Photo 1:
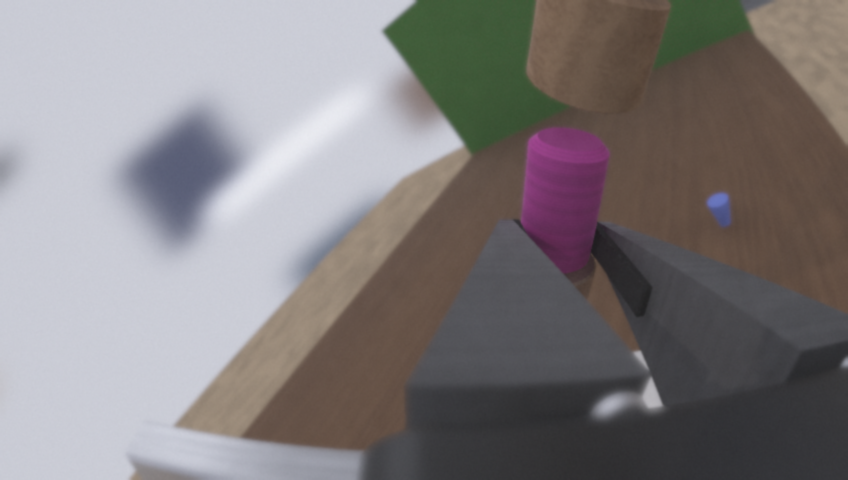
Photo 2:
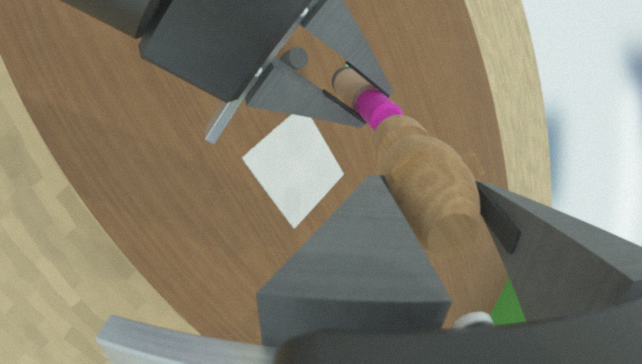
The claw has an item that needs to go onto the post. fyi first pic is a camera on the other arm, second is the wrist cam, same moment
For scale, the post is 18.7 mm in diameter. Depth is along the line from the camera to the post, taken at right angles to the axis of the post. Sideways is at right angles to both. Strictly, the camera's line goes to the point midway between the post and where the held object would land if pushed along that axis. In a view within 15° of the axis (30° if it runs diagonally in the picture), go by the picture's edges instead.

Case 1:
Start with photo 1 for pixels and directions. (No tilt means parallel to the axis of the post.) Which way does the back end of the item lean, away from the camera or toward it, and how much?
Toward the camera, 14 degrees.
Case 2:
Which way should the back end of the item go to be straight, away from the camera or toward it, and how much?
Away from the camera, 14 degrees.
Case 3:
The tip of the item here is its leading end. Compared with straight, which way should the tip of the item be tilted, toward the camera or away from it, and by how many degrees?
Toward the camera, 14°
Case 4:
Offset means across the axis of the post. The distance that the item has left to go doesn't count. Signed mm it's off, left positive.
-2 mm
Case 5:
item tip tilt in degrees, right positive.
-7
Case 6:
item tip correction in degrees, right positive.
7
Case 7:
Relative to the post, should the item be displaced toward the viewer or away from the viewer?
Toward the viewer
